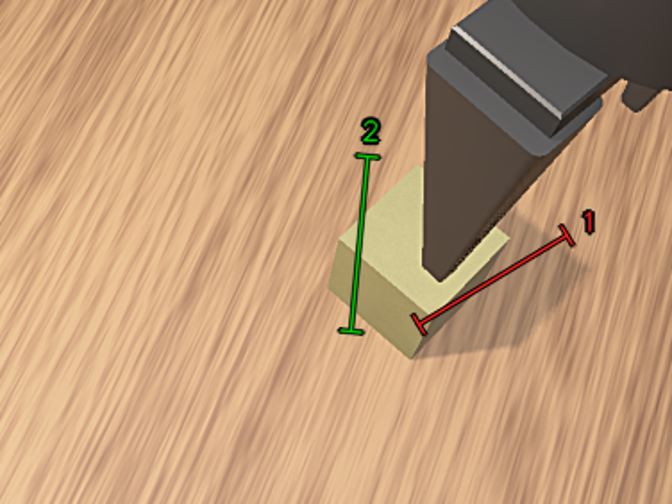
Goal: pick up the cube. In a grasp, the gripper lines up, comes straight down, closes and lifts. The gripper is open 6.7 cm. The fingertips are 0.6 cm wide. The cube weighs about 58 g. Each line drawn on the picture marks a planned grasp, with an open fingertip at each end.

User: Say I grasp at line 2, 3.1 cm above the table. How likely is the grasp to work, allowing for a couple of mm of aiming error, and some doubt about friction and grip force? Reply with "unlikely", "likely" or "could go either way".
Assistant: unlikely
